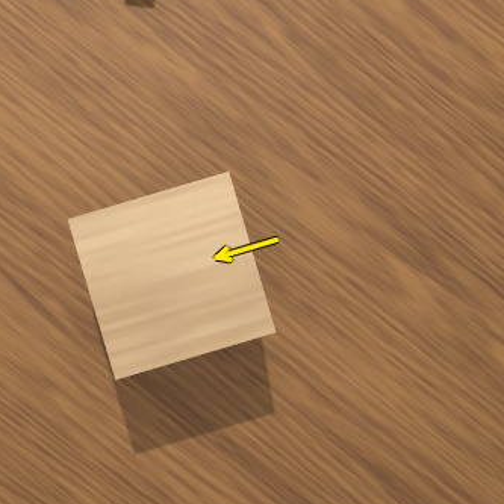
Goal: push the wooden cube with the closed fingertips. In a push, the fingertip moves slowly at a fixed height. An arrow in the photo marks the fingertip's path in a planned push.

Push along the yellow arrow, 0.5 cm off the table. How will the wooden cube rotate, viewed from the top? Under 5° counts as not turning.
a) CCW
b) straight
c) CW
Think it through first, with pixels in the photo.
The push goes from (276, 239) to (217, 257).
In the photo, it goes mostly left.
The center of mass is at (173, 272).
The push's line passes through the center of mass.
Pushing left, through the center of mass, slides it with almost no turn.
Answer: b
